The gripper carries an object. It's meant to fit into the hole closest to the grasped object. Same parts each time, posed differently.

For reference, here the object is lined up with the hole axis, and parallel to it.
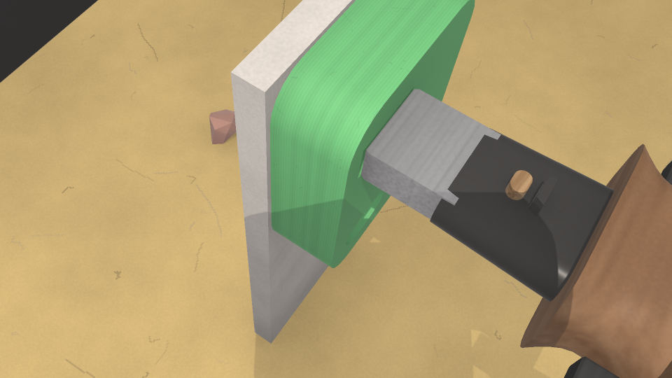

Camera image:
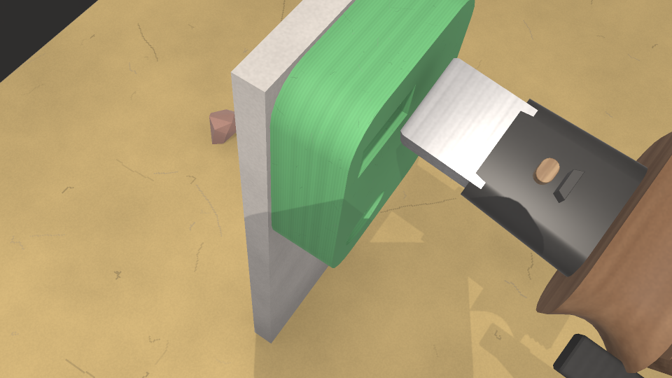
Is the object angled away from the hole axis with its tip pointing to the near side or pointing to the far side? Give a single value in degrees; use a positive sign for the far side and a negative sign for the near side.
-3
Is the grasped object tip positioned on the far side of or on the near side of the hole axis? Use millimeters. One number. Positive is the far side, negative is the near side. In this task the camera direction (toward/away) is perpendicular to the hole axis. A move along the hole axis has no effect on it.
6.1
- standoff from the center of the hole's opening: 3.2 mm

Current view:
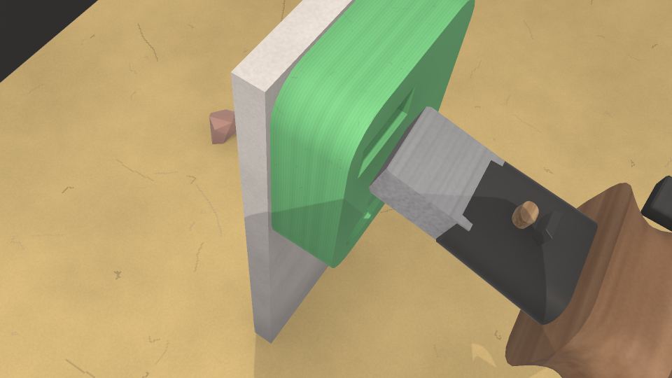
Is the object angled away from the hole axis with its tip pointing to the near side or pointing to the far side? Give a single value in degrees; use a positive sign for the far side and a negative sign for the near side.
-15
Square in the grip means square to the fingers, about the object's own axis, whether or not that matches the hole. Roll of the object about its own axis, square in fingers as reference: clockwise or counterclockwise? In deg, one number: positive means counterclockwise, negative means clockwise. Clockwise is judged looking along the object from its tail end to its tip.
-20
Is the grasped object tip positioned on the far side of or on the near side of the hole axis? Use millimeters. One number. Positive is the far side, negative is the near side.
-0.3
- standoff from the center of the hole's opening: 4.0 mm

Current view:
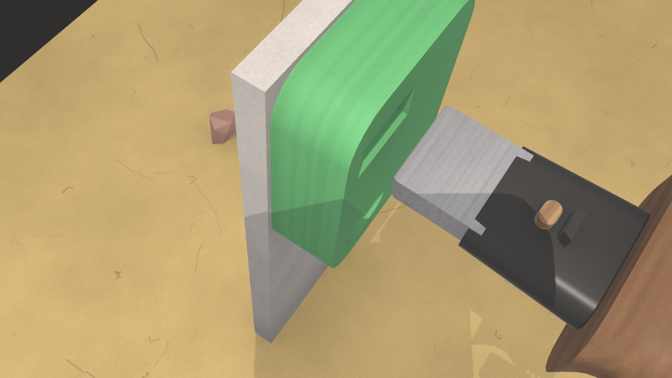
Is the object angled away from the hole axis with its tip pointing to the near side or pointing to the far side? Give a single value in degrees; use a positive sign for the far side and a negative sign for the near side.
0
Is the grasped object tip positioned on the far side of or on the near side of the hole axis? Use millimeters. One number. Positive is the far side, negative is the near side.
0.4
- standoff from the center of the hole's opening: 8.2 mm
